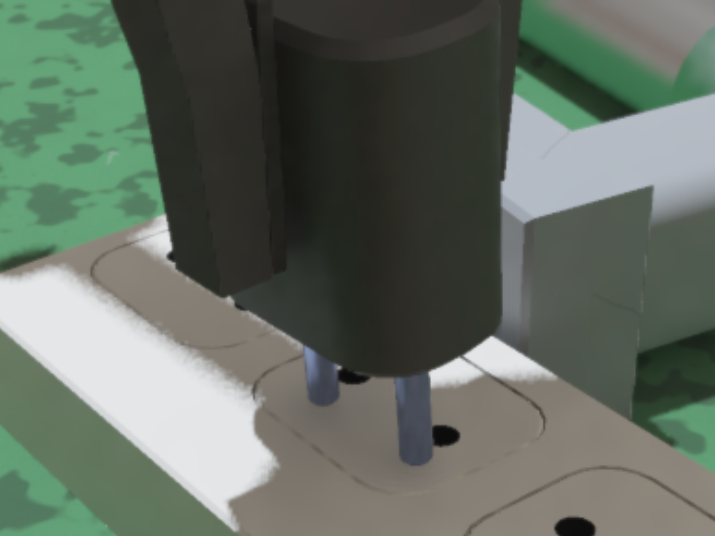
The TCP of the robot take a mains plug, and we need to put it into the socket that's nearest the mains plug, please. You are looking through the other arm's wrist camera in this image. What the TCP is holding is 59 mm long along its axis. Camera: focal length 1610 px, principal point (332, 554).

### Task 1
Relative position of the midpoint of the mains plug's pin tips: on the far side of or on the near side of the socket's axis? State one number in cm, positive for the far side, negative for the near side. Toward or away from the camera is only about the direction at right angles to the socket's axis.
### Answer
-0.60

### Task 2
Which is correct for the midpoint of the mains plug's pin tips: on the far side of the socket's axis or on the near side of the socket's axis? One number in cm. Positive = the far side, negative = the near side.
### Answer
-0.60

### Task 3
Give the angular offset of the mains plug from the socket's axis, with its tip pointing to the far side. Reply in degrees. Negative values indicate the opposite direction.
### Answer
0.6

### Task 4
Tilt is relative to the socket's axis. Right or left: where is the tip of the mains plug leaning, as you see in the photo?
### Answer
right

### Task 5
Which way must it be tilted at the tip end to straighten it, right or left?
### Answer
left

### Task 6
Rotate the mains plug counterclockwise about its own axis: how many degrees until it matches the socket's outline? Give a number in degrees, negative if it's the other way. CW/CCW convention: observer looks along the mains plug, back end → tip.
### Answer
-2.4

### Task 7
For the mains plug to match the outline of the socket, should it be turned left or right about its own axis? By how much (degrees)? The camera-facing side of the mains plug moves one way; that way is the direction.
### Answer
2.4° left

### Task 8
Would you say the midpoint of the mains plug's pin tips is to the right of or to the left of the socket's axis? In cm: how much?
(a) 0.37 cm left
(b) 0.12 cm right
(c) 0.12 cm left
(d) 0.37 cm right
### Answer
a

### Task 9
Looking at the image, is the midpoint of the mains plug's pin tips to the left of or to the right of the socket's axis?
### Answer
Left

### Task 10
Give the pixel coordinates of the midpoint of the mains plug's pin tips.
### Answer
(369, 427)

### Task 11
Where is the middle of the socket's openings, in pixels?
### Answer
(396, 404)

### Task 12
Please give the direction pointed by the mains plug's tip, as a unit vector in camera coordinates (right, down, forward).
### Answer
[0.08, 0.77, 0.64]

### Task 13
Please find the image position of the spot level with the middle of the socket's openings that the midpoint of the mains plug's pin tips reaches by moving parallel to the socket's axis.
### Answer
(369, 430)

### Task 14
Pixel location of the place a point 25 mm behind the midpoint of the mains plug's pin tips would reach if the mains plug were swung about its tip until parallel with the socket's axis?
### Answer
(365, 258)
